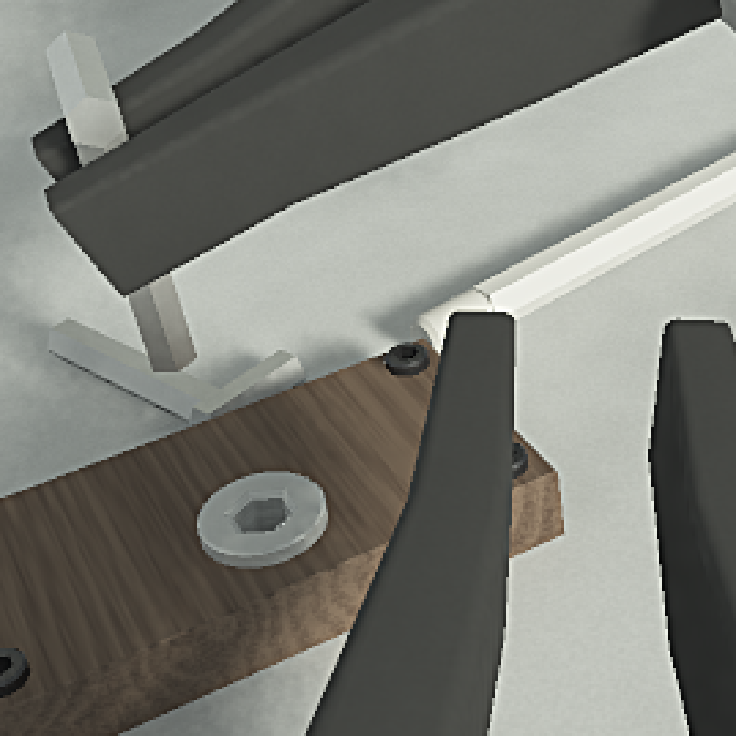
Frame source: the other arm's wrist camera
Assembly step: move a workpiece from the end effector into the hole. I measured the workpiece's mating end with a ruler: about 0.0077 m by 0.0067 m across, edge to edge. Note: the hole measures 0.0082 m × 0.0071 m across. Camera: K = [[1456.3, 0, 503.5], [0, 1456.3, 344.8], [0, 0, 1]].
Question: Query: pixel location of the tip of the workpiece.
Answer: (173, 359)
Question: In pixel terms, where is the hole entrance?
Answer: (261, 510)
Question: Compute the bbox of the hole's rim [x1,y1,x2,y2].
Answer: [232, 492, 289, 528]
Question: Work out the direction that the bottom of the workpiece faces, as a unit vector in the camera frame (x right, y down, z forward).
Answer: [0.10, 0.75, 0.66]
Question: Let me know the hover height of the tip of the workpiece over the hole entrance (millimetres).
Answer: 7.6 mm
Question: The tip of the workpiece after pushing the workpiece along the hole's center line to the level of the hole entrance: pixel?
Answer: (185, 400)
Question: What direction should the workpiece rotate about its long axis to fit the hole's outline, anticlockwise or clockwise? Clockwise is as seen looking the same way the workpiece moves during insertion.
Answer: anticlockwise
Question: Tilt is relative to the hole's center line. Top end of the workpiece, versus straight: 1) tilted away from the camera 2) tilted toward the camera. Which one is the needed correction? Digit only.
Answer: 1
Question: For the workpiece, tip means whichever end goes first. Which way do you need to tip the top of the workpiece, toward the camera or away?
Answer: away
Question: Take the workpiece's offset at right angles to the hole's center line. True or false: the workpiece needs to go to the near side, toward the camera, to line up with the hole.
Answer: True
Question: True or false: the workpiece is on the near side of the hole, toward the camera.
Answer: False
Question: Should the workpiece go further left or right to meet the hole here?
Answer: right
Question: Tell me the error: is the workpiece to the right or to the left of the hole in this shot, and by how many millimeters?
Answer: To the left, 6.4 millimeters
